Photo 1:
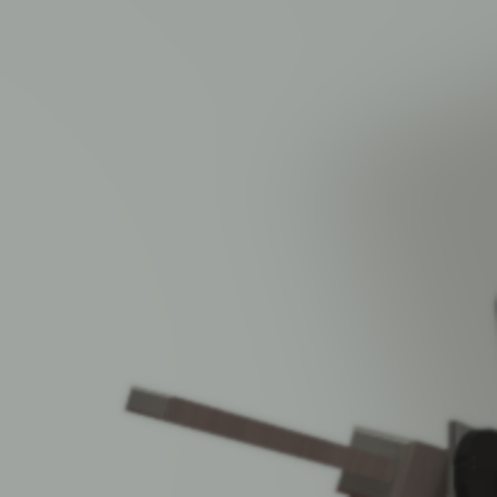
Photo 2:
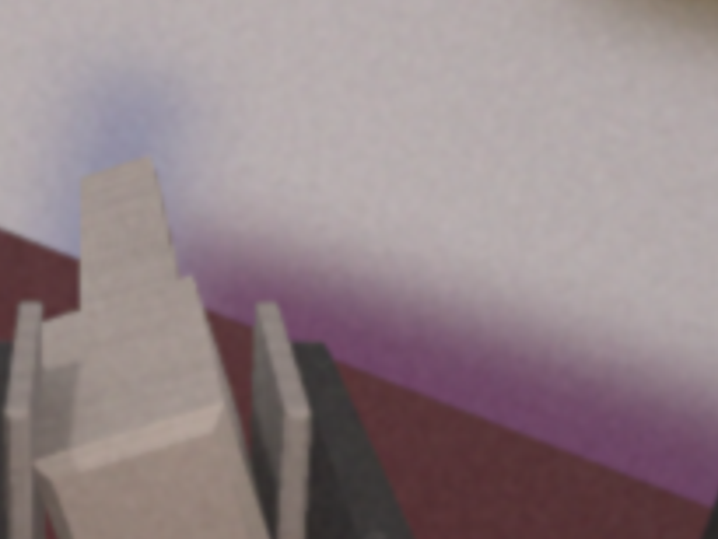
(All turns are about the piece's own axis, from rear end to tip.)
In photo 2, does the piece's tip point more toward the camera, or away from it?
Away
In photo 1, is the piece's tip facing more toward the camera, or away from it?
Toward
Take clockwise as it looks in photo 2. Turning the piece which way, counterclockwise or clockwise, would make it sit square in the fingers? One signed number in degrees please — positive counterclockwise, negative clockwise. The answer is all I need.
-18
